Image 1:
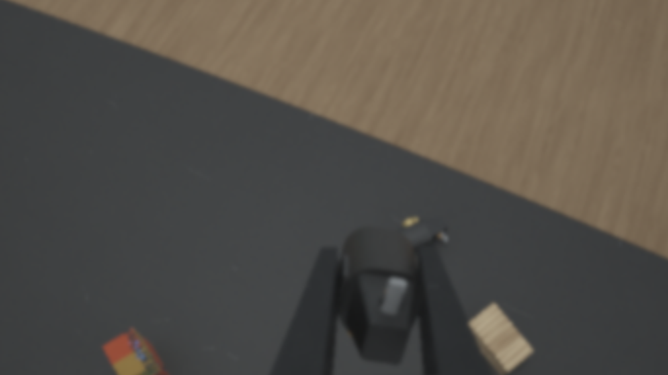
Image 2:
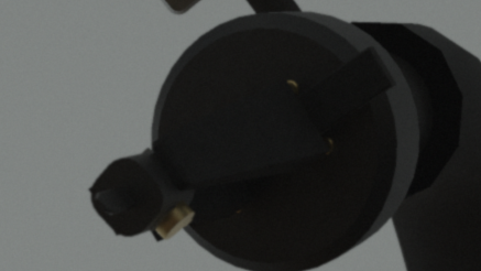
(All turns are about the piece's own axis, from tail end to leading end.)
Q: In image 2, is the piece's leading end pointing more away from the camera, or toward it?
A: toward
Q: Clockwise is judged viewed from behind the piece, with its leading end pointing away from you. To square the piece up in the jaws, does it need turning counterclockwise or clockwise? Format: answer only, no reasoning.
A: counterclockwise
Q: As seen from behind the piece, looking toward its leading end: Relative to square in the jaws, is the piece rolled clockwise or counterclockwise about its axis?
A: clockwise
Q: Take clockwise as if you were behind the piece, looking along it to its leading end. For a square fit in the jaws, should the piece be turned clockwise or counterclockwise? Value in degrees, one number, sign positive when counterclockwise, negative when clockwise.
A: 13
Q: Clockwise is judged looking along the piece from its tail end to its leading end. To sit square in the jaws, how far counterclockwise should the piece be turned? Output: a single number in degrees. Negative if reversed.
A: 13
